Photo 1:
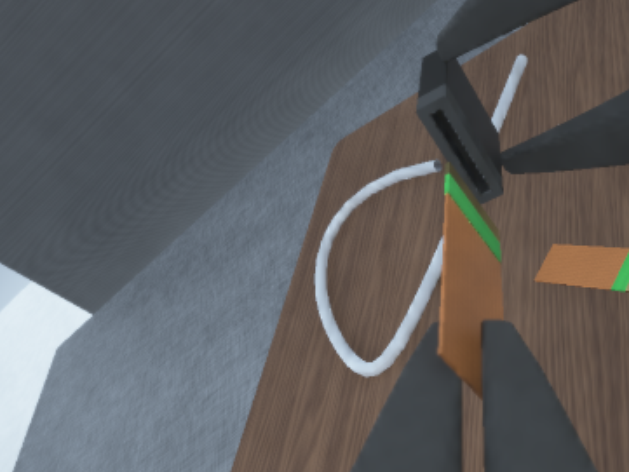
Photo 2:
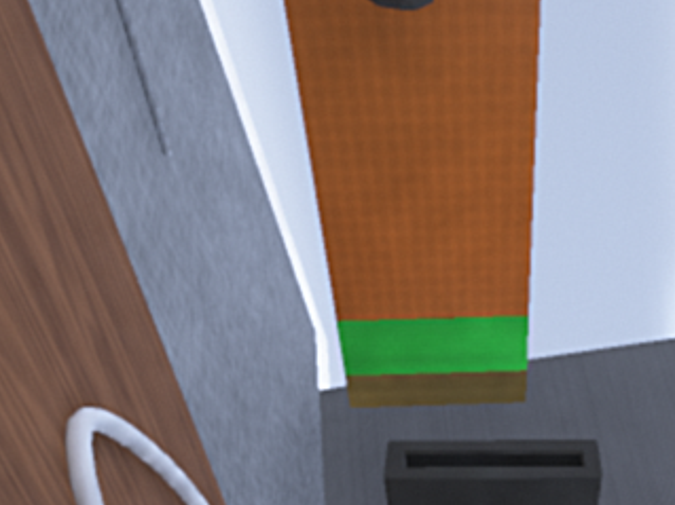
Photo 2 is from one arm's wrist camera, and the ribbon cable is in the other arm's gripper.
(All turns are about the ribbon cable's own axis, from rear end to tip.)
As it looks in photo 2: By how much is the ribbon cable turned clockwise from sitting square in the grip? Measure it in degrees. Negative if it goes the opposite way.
-31
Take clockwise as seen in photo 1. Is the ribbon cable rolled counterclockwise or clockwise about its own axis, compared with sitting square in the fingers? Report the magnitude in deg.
31° counterclockwise
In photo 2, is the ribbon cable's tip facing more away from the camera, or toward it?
Away
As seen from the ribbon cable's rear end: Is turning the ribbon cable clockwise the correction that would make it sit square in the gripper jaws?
Yes
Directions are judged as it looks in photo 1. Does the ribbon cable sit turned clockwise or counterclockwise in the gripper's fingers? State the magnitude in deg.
31° counterclockwise
